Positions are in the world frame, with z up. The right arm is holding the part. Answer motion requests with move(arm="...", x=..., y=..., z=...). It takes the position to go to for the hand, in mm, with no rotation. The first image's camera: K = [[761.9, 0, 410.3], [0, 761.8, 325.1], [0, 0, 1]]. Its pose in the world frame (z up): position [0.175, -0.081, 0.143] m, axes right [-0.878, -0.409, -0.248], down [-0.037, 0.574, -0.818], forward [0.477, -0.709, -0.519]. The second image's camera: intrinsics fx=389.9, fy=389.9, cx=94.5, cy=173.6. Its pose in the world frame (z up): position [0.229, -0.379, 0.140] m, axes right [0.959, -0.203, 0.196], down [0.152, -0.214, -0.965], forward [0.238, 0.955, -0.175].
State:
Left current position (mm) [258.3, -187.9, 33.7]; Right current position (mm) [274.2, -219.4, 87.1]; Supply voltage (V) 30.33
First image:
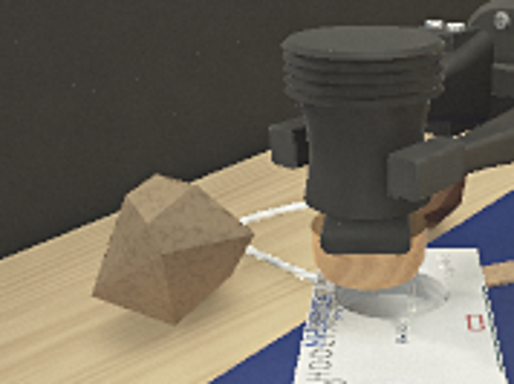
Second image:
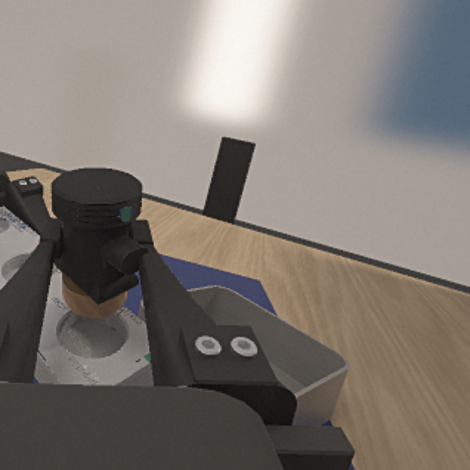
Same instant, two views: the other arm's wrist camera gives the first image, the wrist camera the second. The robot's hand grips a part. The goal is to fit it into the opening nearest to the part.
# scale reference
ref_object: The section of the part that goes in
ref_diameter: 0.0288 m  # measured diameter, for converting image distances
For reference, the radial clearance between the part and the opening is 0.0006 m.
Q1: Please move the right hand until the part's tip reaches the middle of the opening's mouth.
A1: move(arm="right", x=274.3, y=-226.0, z=76.0)
